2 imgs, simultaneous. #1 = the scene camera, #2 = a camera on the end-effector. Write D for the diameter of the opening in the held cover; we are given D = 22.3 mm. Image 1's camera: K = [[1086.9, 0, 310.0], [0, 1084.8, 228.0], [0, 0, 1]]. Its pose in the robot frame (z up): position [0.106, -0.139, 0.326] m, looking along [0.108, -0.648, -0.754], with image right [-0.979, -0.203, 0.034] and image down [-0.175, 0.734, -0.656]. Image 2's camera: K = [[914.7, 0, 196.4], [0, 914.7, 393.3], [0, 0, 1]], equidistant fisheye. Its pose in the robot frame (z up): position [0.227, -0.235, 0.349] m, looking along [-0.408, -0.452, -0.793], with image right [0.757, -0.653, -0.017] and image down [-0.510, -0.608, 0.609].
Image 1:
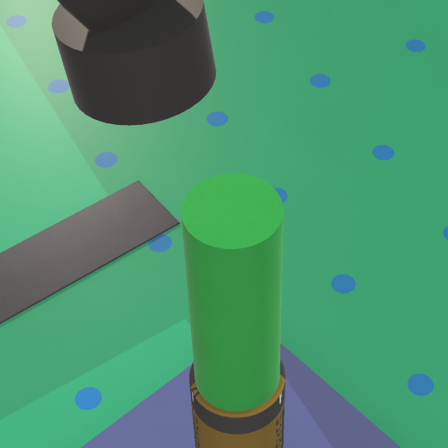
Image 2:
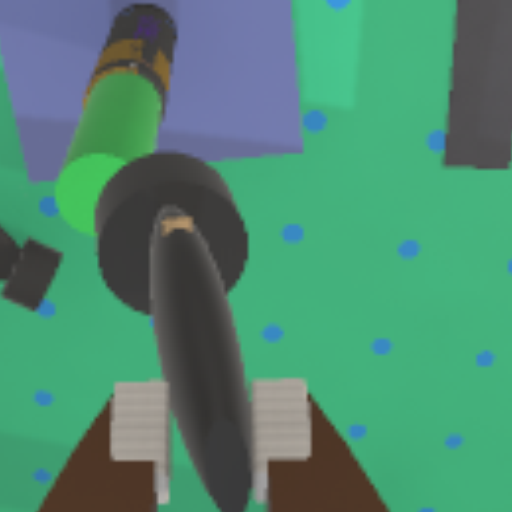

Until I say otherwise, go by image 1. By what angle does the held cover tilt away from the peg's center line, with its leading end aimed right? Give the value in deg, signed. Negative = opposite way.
6
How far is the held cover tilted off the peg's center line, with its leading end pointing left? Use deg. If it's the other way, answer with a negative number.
-6
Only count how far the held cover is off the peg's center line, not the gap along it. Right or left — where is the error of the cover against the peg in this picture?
Left
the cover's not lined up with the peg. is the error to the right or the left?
to the left
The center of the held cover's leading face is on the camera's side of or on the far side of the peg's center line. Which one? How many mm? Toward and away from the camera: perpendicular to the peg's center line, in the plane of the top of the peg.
Far side, 10 mm
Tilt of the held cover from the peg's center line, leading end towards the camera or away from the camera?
Towards
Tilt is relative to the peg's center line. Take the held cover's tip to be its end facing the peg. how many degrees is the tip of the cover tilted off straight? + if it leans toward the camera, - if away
+6°
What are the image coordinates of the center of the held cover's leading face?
(144, 81)
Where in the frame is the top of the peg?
(232, 209)
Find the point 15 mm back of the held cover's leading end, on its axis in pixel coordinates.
(129, 15)
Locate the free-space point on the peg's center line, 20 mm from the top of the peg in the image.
(230, 142)
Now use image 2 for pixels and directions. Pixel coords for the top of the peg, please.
(100, 196)
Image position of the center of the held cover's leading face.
(164, 217)
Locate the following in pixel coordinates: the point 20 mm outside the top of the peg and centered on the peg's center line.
(90, 235)
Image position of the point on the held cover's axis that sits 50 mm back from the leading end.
(197, 348)
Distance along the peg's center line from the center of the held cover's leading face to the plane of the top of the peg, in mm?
28 mm
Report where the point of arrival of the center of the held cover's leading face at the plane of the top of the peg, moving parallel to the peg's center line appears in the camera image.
(170, 162)
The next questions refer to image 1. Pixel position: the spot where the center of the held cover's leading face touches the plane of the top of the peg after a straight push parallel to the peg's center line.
(155, 181)
